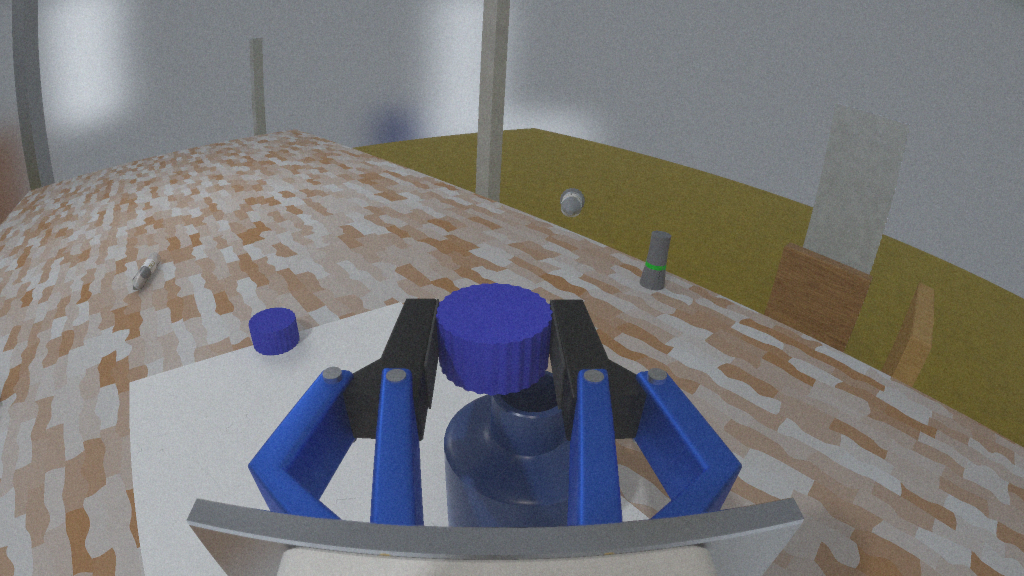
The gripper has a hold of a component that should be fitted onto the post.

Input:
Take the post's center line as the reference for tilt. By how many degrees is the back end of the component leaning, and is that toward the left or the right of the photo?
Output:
2°, toward the left.
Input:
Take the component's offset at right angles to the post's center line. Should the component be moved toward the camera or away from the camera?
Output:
away from the camera
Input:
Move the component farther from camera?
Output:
Yes
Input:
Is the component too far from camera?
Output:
No
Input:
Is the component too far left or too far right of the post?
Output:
left
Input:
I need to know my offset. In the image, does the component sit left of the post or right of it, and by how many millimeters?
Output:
Left of it, 12.4 mm
